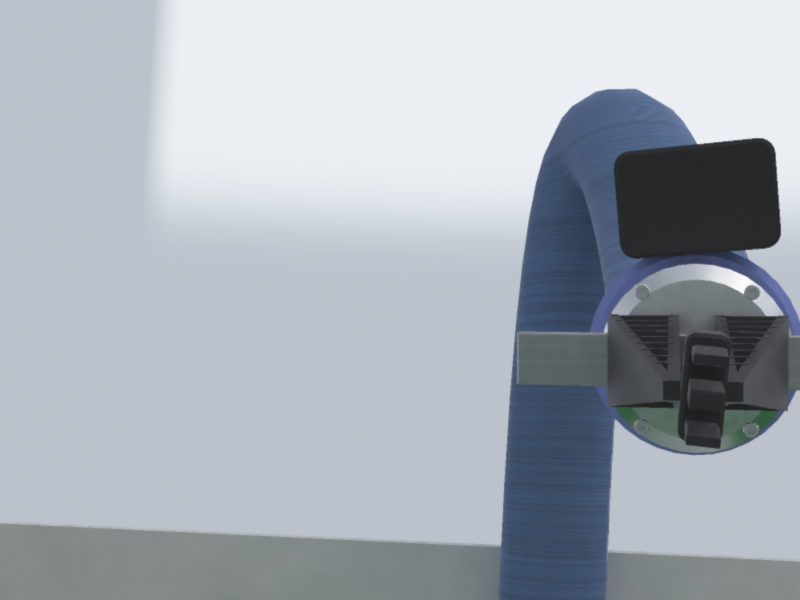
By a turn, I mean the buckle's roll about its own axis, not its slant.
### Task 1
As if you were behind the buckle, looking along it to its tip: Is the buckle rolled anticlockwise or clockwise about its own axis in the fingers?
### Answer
anticlockwise
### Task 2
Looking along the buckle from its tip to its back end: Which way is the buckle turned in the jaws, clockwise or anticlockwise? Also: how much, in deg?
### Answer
5 degrees clockwise
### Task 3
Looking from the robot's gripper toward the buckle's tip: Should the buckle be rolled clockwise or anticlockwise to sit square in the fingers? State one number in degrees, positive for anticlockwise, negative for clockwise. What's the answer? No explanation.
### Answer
-5
